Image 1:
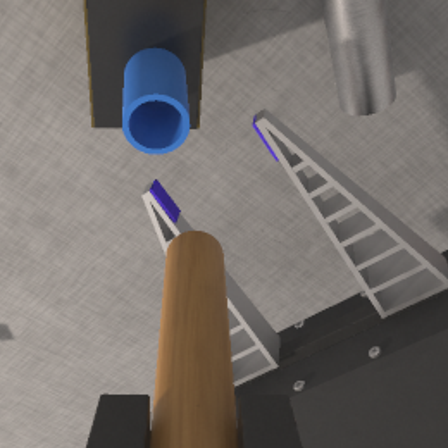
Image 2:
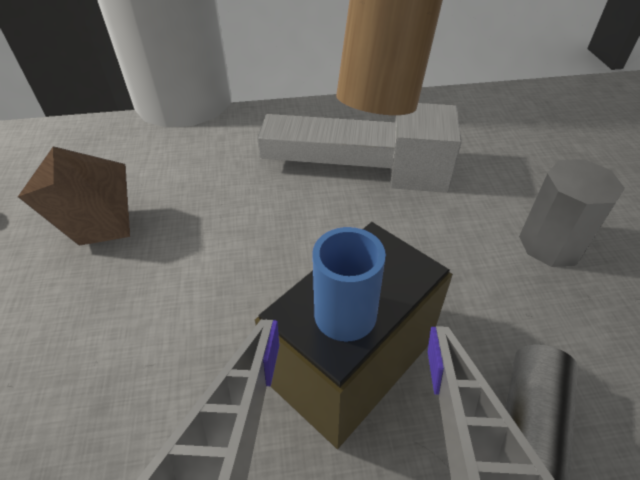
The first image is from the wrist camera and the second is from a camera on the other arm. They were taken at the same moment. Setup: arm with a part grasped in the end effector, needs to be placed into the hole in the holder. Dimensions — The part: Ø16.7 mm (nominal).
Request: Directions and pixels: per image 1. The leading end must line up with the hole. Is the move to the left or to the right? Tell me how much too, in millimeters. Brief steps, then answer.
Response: Leading end at [194, 256], hole at [156, 125]
Gap along the axis ≈ 61.2 mm
Pushed straight in, it lands at [185, 142]
Its miss has a component of 28.9 px to the right
Scale that way ≈ 2.87 px/mm
Offset = 28.9 / 2.87 = 10.1 mm
Answer: left, 10.1 mm
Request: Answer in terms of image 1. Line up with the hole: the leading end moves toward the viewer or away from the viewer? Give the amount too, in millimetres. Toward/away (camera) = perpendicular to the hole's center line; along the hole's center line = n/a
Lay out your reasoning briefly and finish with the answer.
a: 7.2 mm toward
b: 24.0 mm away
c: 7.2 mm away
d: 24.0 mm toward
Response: Image 1: leading end at [194, 256], hole at [156, 125]
Image 2: leading end at [376, 100], hole at [348, 253]
Let g be the gap along the axis, d the offset away from image 1's camera, and s the offset to the right in image 1
s ≈ 10.1 mm
In image 1 it looks 37.0 mm out along the axis: 0.51 g + 0.86 d - 0.03 s = 37.0
In image 2 it looks 31.5 mm out along the axis: 0.66 g - 0.62 d - 0.43 s = 31.5
Solving: g = 61.0 mm, d = 7.2 mm
Answer: a
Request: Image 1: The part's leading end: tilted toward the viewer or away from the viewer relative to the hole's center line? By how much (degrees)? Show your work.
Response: If it were straight, the part would be seen about 41° from end-on
It's seen about 26° from end-on
Its tail end leans 41 - 26 = 15° toward the viewer, so its leading end points away from the viewer
Answer: away, 15°
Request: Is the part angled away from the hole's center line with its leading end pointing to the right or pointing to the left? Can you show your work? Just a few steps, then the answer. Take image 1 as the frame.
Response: Leading end at [194, 256]
50 mm back along its center line: [194, 353]
If it were straight, that would be at [205, 394]
The difference has a component of 9.8 px to the left
At about 4.3 px/mm, that's 9.8 / 4.3 = 2.3 mm
Its tail end leans asin(2.3 / 50) = 3° that way, so its leading end points to the right
Answer: right
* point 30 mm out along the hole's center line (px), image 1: [157, 175]
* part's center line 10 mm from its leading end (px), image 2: [386, 49]
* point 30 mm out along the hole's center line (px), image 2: [352, 180]
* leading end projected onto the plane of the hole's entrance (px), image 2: [360, 283]
